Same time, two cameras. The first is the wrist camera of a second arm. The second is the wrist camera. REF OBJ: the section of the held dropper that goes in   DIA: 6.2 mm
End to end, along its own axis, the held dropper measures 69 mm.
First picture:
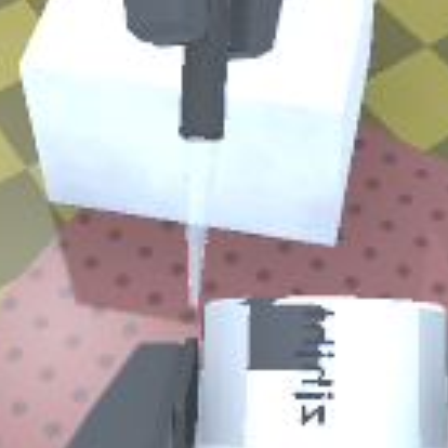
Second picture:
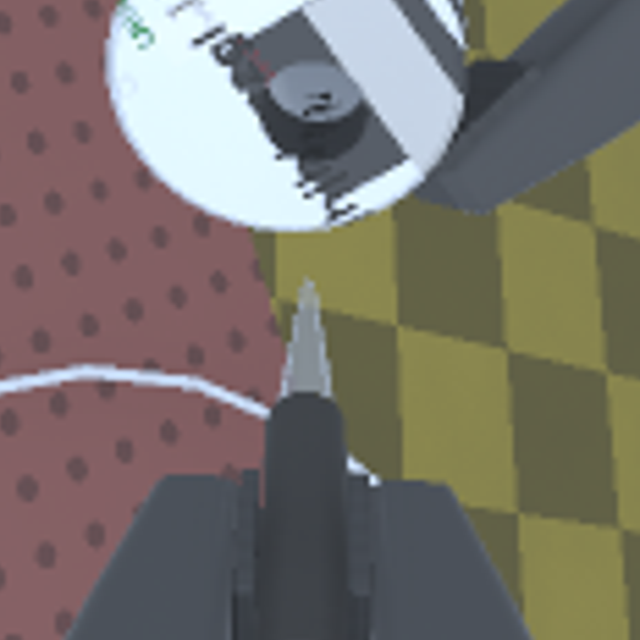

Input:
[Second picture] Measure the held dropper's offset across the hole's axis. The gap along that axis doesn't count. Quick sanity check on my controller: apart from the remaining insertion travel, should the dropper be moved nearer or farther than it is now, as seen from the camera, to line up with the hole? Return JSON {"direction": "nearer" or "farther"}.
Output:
{"direction": "nearer"}

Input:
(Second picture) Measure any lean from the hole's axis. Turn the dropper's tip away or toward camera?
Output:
toward

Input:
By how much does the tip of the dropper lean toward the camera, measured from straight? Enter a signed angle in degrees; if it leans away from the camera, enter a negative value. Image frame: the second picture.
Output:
-3°

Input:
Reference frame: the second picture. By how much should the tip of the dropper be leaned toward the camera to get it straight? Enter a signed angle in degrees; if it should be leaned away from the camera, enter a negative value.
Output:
3°

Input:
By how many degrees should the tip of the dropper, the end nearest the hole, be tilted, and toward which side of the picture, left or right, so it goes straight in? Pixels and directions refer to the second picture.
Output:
2° to the right

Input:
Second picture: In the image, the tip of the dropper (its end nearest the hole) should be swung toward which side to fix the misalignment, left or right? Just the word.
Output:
right

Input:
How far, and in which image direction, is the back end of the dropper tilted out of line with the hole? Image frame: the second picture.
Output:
2° to the right
